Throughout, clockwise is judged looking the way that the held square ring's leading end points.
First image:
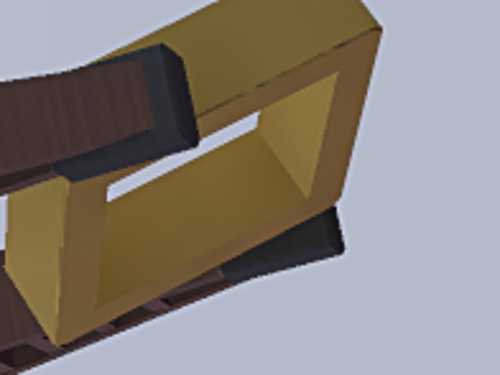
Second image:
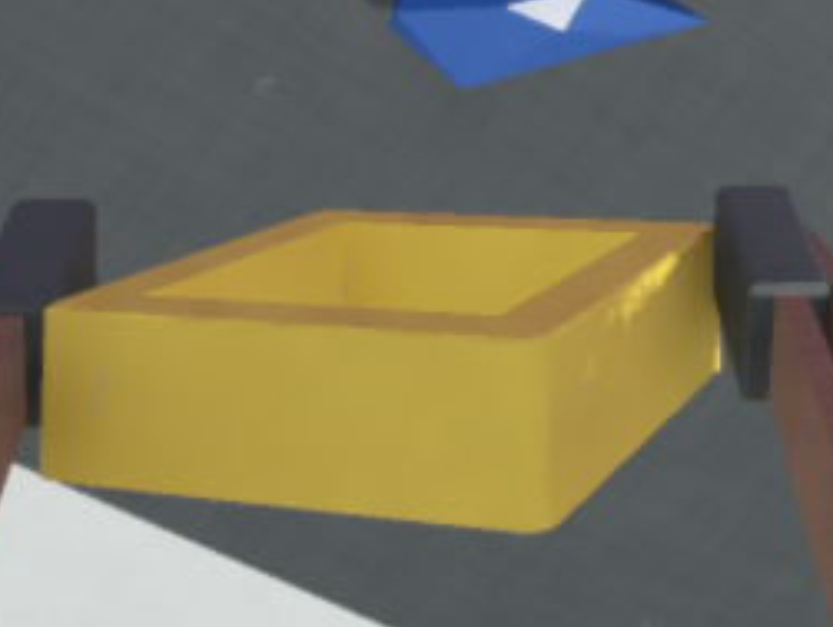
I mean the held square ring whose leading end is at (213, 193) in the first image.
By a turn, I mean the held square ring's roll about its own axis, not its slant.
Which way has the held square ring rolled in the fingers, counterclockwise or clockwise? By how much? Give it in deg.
counterclockwise, 27°
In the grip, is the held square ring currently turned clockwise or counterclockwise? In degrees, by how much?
counterclockwise, 27°
